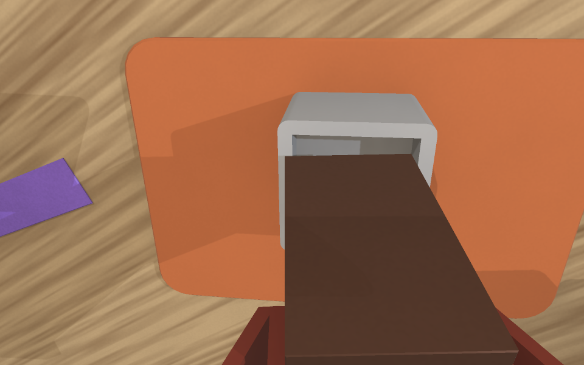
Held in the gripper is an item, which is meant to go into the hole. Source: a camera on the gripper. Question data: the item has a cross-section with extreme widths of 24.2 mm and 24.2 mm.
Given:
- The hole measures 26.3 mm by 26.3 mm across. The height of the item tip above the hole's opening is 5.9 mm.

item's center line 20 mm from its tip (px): [359, 276]
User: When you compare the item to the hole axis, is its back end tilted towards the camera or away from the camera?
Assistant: away
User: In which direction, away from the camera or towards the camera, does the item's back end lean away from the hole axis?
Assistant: away
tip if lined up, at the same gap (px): [352, 206]
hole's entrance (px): [352, 193]
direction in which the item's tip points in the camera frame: [-0.01, -0.53, 0.85]
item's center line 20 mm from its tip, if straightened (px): [344, 264]
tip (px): [344, 206]
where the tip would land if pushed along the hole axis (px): [344, 193]
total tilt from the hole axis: 10°
